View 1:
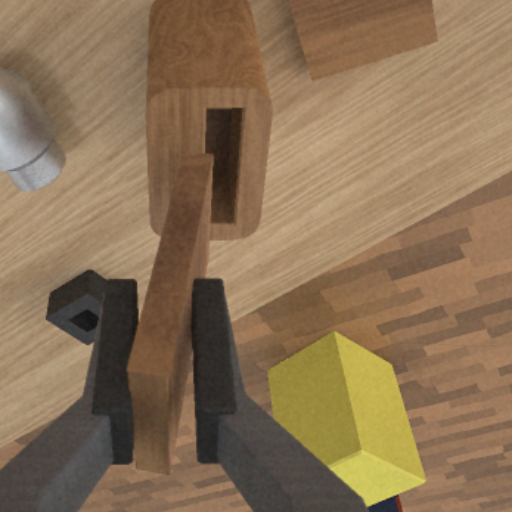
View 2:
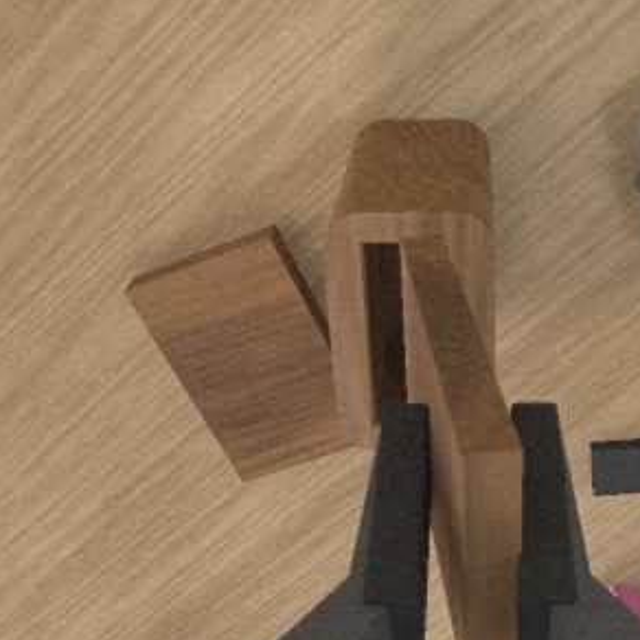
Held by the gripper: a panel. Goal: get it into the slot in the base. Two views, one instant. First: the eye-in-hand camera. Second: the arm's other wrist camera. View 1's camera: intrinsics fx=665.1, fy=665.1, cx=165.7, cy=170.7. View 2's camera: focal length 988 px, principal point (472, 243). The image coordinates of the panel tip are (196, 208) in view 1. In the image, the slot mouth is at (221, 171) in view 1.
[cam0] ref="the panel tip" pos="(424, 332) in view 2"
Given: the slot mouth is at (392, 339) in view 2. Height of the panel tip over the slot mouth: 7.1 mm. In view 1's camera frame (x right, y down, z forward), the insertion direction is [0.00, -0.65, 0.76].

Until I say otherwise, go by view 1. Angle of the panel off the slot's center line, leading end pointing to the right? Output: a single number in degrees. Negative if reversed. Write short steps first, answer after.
Leading end at (196, 208)
50 mm back along its center line: (156, 397)
If it were straight, that would be at (207, 400)
The difference has a component of 50.2 px to the left
At about 5.48 px/mm, that's 50.2 / 5.48 = 9.2 mm
Its back end leans asin(9.2 / 50) = 11° that way, so its leading end points to the right
So: 11
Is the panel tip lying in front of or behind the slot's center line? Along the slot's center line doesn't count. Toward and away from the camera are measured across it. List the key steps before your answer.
View 1: leading end at (196, 208), slot at (221, 171)
View 2: leading end at (424, 332), slot at (392, 339)
Let g be the gap along the axis, d the offset away from view 1's camera, and s the offset to the right in view 1
s ≈ -6.5 mm
In view 1 it looks 8.3 mm out along the axis: 0.66 g + 0.75 d + 0.02 s = 8.3
In view 2 it looks -1.8 mm out along the axis: 0.53 g - 0.82 d + 0.21 s = -1.8
Solving: g = 7.0 mm, d = 5.1 mm
So: behind
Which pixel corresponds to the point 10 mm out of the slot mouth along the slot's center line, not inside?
(223, 200)
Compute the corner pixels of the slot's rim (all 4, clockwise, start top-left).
(206, 109), (242, 109), (233, 224), (202, 225)
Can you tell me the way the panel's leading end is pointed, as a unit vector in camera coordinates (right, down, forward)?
[0.18, -0.65, 0.74]
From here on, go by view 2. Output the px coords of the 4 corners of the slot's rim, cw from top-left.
(363, 244), (412, 244), (420, 425), (375, 425)
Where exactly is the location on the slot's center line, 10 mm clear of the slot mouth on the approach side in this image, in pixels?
(388, 371)
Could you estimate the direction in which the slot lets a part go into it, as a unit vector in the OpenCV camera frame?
[0.00, -0.44, 0.90]
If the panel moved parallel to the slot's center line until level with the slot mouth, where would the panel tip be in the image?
(426, 310)
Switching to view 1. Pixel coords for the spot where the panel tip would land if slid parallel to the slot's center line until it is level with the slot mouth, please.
(195, 188)
